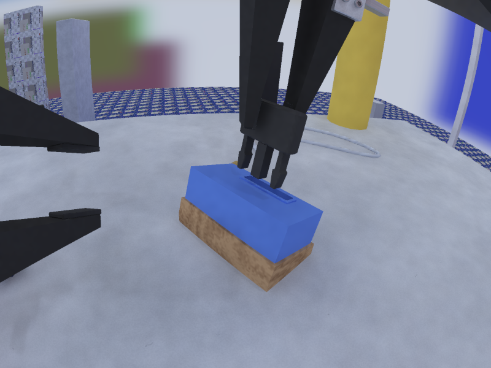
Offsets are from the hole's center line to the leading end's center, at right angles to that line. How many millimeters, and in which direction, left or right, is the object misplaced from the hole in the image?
7 mm, left
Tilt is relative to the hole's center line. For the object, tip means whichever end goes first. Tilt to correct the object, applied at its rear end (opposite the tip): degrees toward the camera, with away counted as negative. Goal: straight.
-5°
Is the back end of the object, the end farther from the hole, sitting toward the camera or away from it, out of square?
Toward the camera
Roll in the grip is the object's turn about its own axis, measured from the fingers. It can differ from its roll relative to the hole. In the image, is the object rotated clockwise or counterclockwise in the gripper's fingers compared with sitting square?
counterclockwise
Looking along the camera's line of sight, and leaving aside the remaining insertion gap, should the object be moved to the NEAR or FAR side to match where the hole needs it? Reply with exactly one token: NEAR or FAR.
FAR
